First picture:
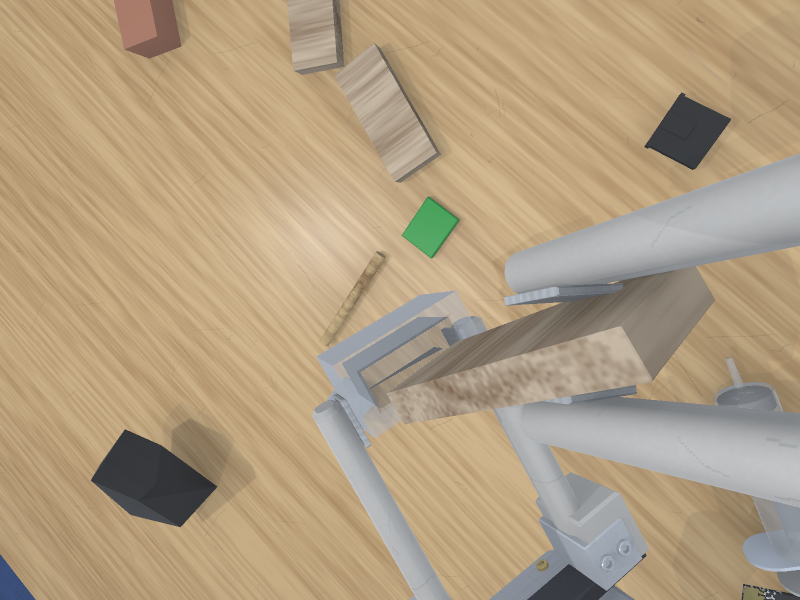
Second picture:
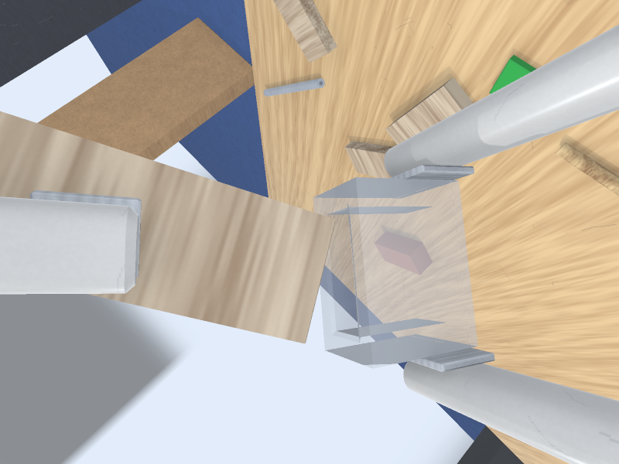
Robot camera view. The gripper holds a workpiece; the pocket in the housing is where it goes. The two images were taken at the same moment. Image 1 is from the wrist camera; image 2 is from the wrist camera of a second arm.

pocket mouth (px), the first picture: (416, 362)
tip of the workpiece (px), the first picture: (431, 380)
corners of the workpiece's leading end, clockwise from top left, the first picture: (385, 393), (455, 342), (471, 369), (404, 424)
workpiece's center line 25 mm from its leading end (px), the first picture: (492, 363)
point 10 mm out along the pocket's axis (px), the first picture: (429, 365)
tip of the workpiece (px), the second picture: (315, 279)
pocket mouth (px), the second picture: (339, 271)
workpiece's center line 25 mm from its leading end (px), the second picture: (206, 249)
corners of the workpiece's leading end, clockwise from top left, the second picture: (323, 224), (336, 219), (305, 344), (294, 337)
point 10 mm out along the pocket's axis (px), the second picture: (301, 274)
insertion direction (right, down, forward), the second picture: [0.91, -0.03, 0.41]
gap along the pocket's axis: 8.6 mm
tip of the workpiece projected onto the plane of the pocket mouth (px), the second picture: (347, 276)
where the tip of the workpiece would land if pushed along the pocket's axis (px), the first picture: (420, 377)
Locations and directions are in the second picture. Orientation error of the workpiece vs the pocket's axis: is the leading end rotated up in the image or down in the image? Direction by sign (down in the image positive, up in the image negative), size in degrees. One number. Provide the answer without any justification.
20
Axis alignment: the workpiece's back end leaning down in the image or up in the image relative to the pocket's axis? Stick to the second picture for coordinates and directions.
up
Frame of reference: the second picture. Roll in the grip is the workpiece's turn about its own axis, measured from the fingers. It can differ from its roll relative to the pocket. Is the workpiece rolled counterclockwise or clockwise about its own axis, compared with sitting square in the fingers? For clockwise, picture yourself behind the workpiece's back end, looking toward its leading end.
counterclockwise
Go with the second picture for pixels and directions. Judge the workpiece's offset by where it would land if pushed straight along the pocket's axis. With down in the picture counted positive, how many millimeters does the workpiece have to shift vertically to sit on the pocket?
-1.4 mm
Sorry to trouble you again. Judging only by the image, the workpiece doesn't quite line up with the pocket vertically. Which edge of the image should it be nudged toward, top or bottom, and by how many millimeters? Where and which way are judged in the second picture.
Top, 1.4 mm
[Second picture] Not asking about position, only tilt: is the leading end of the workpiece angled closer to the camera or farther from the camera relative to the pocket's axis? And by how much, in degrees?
7° closer
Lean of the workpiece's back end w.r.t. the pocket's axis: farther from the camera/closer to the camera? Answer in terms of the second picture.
farther
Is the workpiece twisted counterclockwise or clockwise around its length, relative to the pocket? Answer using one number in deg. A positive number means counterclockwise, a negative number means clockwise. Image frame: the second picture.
-1
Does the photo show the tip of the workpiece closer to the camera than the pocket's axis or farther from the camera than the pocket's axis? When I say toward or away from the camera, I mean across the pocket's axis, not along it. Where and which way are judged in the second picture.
closer
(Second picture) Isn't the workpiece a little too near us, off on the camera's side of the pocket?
Yes
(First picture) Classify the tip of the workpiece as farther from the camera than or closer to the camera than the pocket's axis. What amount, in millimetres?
2.3 mm farther
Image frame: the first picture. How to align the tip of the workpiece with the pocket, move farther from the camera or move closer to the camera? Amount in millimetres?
2.3 mm closer
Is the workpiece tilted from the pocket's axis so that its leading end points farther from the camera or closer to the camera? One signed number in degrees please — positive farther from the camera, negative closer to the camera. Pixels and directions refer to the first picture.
-8
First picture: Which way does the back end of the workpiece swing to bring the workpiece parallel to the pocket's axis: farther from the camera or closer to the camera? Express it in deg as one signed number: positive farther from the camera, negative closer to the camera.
-8
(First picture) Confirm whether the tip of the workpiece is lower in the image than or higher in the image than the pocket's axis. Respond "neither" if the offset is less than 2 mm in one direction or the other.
lower
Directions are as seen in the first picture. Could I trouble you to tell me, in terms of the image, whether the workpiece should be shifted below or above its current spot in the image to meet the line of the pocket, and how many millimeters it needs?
Above, 3.8 mm
